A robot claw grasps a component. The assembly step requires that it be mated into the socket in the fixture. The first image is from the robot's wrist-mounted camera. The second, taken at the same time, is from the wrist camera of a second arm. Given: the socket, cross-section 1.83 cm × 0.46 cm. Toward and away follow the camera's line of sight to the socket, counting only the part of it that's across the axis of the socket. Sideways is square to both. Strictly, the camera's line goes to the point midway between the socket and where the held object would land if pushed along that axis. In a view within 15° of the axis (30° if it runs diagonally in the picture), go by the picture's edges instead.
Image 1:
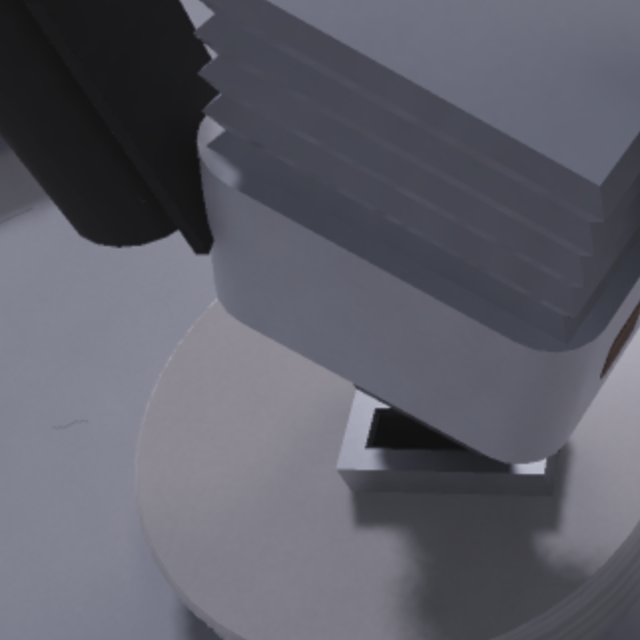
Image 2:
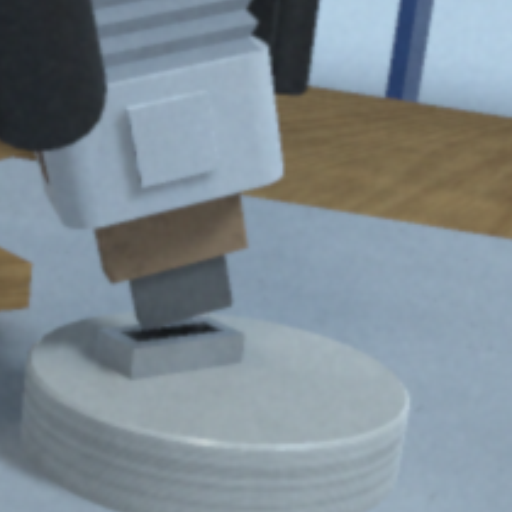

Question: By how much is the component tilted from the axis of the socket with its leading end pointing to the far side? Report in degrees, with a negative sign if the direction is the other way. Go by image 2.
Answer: 12
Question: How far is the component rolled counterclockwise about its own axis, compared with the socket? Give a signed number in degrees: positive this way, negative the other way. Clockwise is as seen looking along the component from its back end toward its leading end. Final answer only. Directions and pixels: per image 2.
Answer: -21
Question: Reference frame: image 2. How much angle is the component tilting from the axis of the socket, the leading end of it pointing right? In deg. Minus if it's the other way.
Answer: 15
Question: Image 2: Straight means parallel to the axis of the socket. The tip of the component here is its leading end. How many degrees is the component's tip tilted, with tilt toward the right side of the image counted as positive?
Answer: 15°
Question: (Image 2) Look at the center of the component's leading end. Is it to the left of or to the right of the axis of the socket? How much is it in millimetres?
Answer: Right, 1.9 mm
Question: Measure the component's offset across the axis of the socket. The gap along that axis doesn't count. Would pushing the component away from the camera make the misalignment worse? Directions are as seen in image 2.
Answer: Yes
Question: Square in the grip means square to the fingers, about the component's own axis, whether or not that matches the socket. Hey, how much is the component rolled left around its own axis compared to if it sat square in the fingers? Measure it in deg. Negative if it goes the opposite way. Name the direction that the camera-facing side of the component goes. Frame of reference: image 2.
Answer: 21
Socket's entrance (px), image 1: [448, 430]
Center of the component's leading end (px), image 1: [426, 411]
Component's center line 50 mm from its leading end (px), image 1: [463, 146]
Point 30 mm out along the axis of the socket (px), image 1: [374, 283]
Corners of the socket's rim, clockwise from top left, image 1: [378, 412], [525, 415], [519, 448], [370, 444]
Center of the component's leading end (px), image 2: [185, 314]
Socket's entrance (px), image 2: [173, 331]
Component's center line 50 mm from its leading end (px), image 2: [137, 47]
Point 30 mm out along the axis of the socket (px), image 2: [191, 170]
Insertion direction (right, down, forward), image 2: [-0.13, 0.96, 0.24]
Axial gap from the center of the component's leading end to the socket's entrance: 3.3 mm
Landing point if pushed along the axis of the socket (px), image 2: [183, 331]
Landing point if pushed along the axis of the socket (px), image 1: [433, 425]
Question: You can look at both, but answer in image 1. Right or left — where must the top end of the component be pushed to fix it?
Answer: It must be pushed to the left.
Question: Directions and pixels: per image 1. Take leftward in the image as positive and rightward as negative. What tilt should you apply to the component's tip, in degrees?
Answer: -15°
